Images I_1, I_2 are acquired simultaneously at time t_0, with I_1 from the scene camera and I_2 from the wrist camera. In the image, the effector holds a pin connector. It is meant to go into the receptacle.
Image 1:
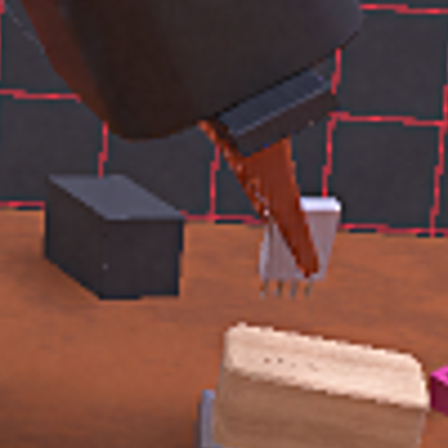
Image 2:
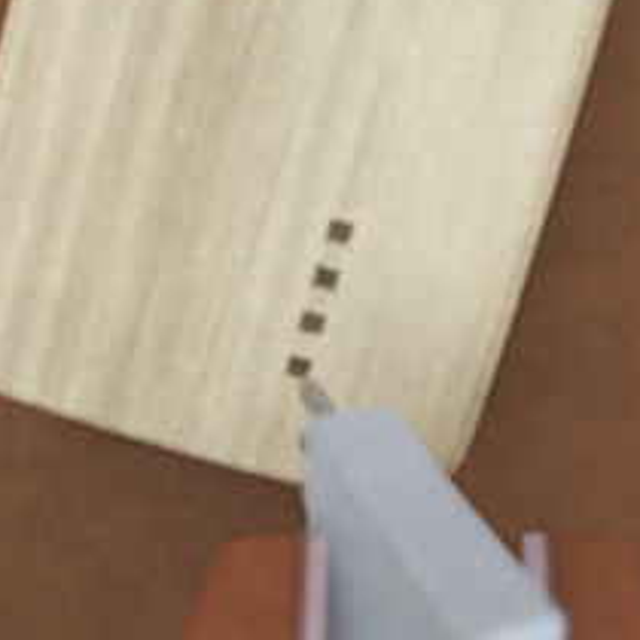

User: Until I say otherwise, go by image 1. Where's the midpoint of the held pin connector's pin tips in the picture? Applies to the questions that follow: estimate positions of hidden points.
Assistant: (284, 297)
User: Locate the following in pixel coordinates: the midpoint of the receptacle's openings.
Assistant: (289, 363)
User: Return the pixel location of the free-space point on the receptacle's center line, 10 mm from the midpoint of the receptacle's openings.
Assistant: (297, 323)
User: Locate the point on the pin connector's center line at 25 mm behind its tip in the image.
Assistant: (305, 212)
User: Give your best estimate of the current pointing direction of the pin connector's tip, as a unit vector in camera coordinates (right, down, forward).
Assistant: [-0.16, 0.80, 0.58]
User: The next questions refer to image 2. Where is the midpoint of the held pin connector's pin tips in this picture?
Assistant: (308, 463)
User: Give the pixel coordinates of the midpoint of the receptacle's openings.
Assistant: (318, 302)
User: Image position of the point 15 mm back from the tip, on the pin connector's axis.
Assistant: (402, 607)
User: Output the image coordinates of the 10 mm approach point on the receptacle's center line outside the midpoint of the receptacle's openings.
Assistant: (310, 358)
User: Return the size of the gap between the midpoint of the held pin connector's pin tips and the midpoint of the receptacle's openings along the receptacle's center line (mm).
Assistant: 16 mm
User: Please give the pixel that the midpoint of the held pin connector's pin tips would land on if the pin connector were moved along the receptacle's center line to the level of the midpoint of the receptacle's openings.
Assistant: (322, 360)
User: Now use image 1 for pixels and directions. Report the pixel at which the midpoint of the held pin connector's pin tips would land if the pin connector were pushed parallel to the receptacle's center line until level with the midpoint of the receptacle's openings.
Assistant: (271, 361)
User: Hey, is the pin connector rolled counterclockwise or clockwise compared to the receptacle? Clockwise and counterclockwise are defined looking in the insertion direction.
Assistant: counterclockwise
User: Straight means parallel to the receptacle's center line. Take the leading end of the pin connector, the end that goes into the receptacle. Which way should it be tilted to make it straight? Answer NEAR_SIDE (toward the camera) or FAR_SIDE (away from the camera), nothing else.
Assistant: NEAR_SIDE
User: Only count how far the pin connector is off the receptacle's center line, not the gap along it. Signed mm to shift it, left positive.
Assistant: -4 mm
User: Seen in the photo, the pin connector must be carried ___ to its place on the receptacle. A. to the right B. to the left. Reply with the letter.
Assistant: A
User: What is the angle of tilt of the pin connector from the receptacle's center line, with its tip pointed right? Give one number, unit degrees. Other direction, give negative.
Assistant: -2
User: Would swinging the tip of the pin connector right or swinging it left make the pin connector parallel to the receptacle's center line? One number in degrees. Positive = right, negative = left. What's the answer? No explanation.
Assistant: 2
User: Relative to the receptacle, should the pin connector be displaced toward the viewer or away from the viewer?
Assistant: Away from the viewer
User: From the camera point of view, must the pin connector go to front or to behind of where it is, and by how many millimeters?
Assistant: To behind, 2 mm
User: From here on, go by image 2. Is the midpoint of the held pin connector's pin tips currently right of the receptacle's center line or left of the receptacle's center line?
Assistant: right
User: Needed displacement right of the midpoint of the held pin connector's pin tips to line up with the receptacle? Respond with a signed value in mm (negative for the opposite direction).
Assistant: -1
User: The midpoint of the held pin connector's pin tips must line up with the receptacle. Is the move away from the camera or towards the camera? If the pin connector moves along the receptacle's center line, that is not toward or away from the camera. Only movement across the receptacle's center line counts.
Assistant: towards
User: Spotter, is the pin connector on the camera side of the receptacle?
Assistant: No
